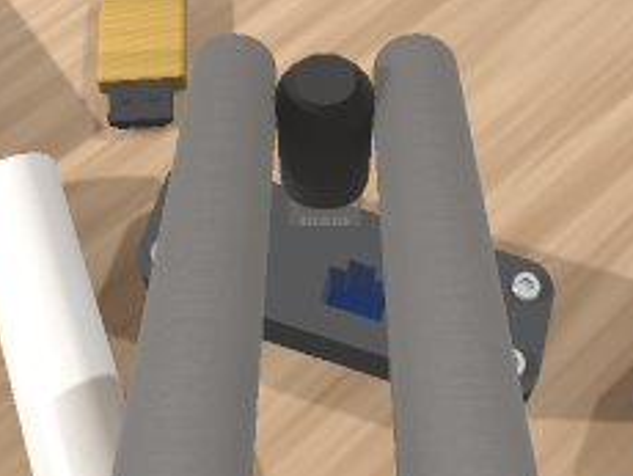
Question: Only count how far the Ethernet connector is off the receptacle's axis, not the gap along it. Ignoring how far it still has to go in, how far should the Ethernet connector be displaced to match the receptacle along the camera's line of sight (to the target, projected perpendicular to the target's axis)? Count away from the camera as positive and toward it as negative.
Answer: -1 mm
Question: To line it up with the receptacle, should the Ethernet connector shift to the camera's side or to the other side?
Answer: the camera's side
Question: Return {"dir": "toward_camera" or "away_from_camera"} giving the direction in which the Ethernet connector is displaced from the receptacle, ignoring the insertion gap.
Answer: {"dir": "away_from_camera"}
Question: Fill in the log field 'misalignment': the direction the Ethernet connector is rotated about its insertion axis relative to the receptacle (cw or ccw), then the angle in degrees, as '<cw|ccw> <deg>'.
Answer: ccw 17
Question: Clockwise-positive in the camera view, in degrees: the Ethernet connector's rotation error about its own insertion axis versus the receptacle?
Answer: -17°
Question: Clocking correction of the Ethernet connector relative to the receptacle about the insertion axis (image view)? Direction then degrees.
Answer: CW 17 deg
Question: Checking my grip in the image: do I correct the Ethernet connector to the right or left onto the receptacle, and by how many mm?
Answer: Right, 6 mm
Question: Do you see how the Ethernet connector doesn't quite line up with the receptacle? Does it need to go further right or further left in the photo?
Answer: It needs to go further right.
